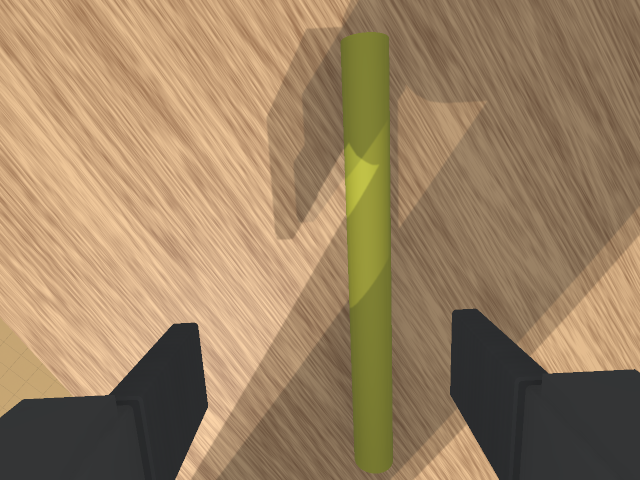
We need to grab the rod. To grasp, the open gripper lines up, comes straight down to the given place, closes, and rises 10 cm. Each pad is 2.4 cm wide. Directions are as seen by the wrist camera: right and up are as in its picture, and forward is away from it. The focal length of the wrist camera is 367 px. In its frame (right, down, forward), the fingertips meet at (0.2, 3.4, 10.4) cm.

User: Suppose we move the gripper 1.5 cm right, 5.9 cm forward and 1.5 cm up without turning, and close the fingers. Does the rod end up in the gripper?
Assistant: Yes.

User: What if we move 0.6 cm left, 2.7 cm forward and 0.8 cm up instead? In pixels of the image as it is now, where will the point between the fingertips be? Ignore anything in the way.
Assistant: (310, 313)

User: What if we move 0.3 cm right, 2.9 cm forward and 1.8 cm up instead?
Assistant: (334, 285)

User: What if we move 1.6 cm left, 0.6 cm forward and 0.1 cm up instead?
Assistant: (273, 349)

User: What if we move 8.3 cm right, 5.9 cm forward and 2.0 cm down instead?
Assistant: (512, 360)
